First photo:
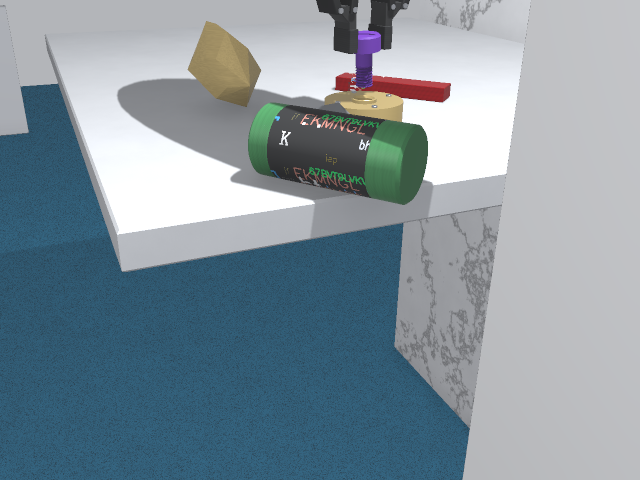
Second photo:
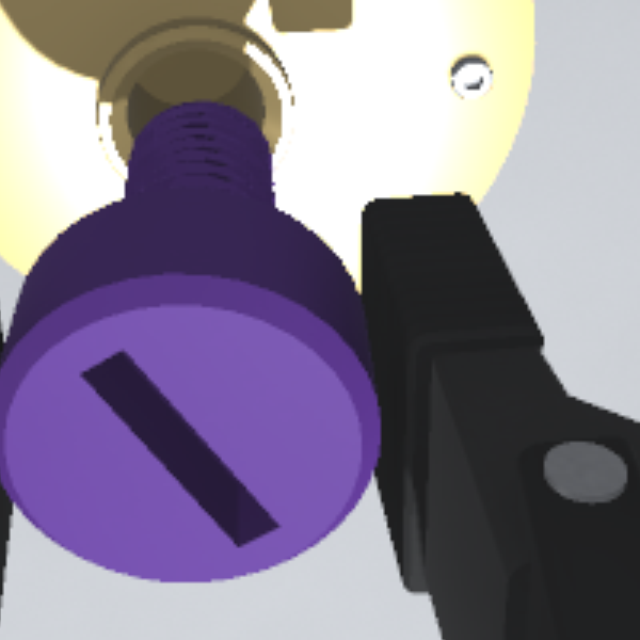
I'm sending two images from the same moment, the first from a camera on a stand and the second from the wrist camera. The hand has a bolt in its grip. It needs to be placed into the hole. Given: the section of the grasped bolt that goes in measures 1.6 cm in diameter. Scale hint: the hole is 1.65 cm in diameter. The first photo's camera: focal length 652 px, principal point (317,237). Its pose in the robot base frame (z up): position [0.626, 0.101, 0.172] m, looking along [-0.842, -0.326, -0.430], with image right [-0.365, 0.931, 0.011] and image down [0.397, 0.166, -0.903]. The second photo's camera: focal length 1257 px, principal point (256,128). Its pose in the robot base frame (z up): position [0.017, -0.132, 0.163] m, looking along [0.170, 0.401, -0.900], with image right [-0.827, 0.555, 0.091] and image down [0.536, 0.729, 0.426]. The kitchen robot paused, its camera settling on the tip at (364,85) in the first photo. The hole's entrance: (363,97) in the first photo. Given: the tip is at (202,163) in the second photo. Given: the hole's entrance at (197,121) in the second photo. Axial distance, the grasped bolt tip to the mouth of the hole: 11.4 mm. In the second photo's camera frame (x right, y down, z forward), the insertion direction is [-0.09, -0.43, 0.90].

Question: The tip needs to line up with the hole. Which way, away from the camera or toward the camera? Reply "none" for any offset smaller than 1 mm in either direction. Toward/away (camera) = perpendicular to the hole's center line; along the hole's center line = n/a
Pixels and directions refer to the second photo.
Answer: none
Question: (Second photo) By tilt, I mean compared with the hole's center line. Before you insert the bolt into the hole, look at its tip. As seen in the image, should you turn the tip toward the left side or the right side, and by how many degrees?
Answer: The left side, 5 degrees
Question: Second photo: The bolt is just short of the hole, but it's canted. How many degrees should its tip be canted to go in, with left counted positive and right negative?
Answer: +5°
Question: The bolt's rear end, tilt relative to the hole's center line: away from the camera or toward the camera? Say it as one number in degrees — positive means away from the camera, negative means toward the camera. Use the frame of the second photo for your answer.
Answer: 1
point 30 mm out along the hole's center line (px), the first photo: (365,64)
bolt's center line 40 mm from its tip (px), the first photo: (363,41)
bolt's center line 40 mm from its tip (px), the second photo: (187,398)
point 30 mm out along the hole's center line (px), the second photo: (212,253)
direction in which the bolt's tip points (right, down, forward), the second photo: [-0.01, -0.45, 0.89]
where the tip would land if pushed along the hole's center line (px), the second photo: (196,119)
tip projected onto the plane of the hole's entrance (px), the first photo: (363,97)
